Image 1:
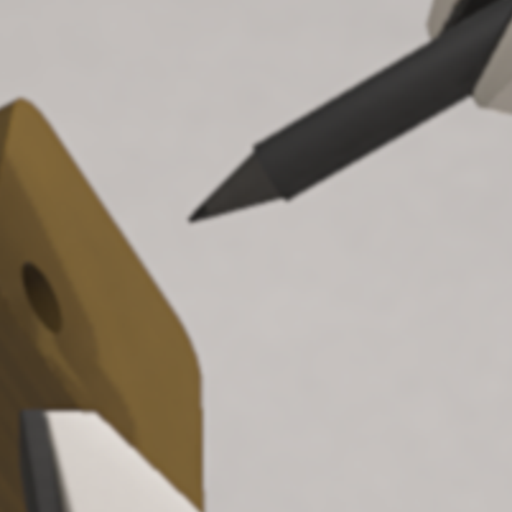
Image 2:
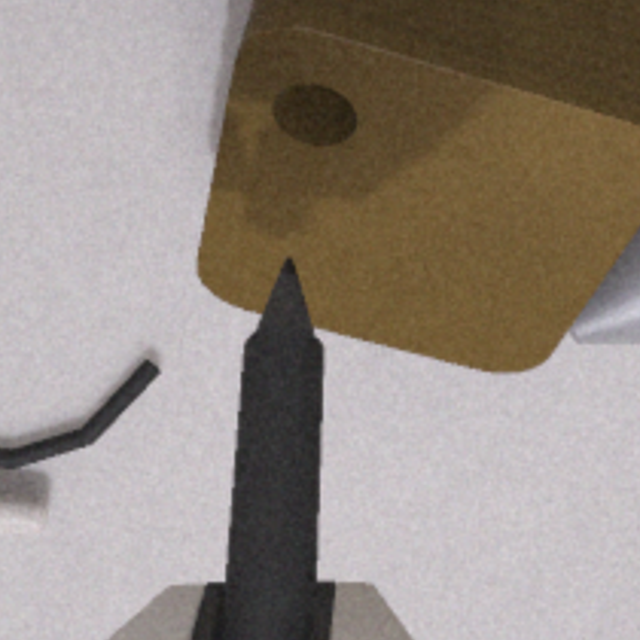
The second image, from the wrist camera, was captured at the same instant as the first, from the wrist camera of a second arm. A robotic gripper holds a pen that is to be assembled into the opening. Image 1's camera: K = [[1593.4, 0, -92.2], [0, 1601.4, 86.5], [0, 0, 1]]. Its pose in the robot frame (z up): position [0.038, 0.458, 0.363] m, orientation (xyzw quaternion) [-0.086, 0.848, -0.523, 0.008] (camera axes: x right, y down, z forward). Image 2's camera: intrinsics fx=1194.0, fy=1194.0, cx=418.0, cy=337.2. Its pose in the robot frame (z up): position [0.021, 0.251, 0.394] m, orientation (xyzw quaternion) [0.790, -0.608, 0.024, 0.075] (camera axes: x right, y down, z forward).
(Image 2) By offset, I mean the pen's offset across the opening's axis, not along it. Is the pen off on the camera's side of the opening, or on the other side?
the camera's side

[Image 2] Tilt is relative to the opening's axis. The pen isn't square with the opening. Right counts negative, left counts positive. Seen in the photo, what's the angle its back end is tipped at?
-8°

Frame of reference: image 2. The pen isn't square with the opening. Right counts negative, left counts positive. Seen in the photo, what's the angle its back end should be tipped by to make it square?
8°

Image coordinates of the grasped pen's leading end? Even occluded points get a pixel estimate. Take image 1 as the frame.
[188, 221]

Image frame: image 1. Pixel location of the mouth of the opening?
[42, 297]

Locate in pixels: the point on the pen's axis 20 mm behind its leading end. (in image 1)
[304, 153]

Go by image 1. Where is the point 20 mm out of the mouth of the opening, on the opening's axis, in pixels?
[154, 245]

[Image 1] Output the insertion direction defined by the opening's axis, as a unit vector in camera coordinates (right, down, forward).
[-0.82, 0.44, 0.36]

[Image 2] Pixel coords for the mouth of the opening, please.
[314, 115]

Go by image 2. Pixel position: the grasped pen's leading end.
[289, 259]

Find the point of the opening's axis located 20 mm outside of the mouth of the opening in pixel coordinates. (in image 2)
[288, 223]

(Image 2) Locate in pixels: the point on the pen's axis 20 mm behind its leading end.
[281, 391]

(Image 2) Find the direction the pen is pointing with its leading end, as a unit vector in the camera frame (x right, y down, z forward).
[-0.02, -0.82, 0.57]

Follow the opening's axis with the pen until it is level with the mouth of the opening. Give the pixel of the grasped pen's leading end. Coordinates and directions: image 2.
[323, 114]

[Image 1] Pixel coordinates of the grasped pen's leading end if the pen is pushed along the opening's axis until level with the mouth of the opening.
[40, 289]
